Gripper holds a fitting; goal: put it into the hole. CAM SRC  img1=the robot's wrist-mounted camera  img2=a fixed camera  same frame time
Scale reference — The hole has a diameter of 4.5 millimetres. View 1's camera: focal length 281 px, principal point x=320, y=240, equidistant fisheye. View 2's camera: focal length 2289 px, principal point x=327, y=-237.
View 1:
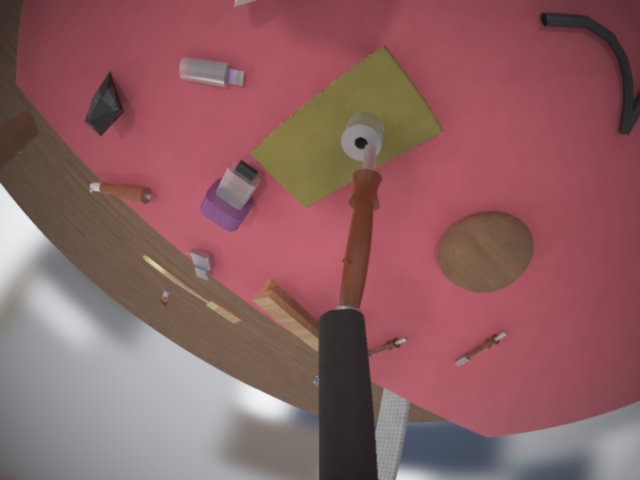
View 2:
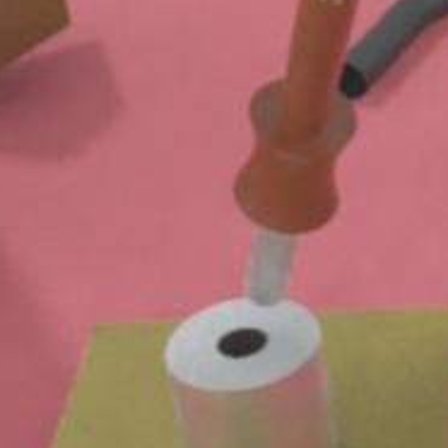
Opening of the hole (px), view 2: x=242, y=342
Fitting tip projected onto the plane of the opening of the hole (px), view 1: x=371, y=143
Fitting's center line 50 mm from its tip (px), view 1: x=350, y=296
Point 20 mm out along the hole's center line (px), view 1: x=351, y=172
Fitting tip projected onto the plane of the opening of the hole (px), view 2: x=270, y=321
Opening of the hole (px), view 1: x=361, y=143
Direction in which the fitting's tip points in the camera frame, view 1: [0.18, -0.92, 0.35]
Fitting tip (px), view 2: x=264, y=291

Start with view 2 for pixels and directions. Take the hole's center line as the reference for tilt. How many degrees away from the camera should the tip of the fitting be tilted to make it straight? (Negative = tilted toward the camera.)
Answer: -18°
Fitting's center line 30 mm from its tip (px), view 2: x=317, y=50
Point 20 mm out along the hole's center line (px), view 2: x=207, y=150
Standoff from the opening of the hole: 3.3 mm

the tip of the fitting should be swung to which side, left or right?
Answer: right

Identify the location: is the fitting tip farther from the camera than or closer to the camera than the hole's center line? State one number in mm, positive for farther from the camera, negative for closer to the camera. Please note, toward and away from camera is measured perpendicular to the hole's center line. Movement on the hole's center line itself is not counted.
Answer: 2.5

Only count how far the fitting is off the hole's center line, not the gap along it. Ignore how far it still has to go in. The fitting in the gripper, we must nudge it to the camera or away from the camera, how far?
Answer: To the camera, 2.5 mm.
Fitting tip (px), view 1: x=370, y=147

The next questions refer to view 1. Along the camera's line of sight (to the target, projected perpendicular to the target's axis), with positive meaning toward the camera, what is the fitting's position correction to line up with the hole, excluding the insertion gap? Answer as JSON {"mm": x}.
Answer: {"mm": -1.1}

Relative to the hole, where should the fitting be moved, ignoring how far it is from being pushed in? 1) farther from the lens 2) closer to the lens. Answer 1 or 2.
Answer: 1

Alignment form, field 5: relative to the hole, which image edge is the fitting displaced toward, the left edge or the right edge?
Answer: Right edge
